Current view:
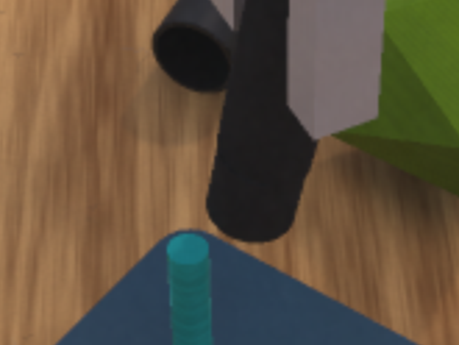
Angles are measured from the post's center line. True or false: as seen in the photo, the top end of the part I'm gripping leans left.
False

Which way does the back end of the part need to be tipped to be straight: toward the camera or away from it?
The back end needs to be tipped away from the camera.

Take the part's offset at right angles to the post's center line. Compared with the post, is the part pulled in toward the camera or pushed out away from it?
Pushed out

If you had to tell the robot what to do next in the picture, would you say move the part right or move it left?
I'd say move it left.

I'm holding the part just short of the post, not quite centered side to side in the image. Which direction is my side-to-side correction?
Leftward.
